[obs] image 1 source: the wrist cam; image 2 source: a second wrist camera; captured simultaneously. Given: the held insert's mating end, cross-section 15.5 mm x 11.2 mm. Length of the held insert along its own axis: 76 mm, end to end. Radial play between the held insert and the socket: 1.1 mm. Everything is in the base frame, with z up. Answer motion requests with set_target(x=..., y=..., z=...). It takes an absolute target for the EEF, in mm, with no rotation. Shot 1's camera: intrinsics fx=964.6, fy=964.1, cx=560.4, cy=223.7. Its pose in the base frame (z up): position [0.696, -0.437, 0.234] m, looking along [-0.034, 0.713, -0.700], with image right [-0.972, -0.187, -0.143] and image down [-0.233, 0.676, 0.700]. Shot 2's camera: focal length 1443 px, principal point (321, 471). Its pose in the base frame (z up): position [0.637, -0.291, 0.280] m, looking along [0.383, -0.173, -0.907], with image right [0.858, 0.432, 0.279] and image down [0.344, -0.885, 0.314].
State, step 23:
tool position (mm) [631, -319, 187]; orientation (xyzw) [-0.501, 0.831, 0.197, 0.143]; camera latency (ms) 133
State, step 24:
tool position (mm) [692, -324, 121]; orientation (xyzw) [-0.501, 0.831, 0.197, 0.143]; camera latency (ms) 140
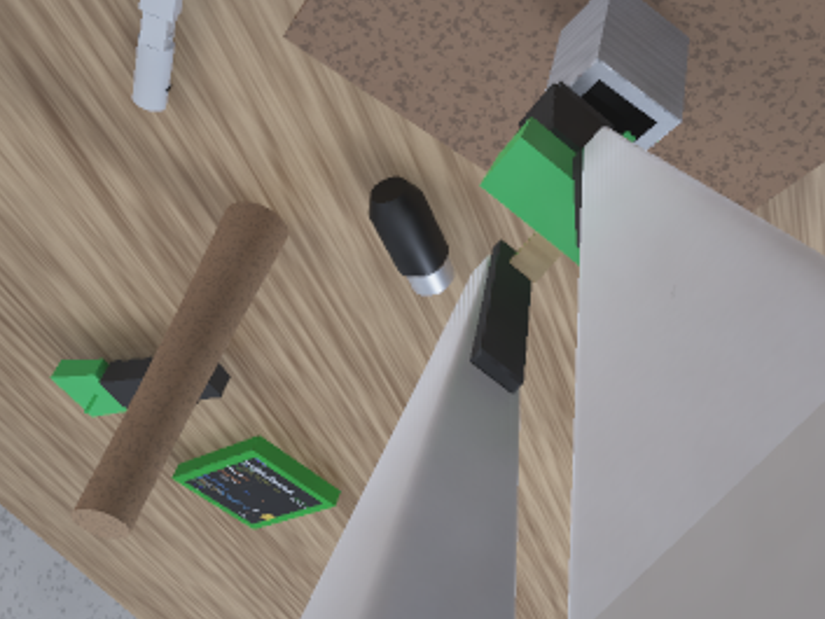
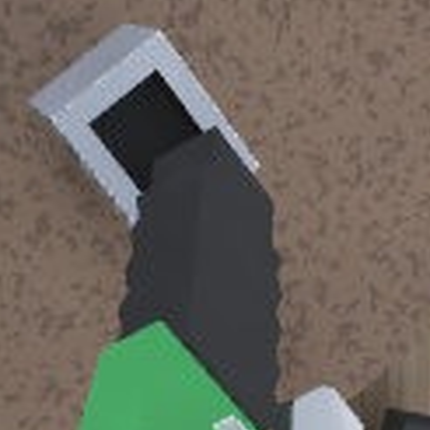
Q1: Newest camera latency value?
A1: 140 ms

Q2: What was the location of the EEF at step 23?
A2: [631, -319, 187]
